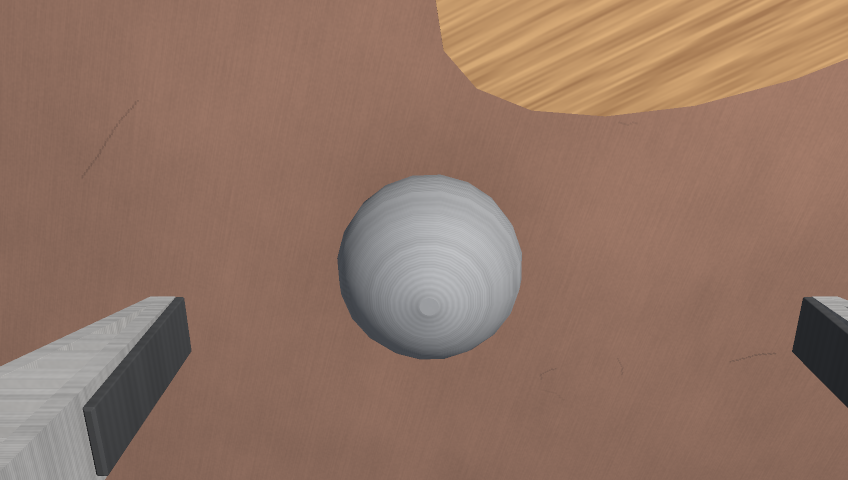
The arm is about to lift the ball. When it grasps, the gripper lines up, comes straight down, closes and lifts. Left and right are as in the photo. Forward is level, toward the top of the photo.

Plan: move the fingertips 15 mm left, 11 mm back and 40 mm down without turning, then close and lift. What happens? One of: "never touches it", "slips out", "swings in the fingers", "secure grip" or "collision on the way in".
secure grip
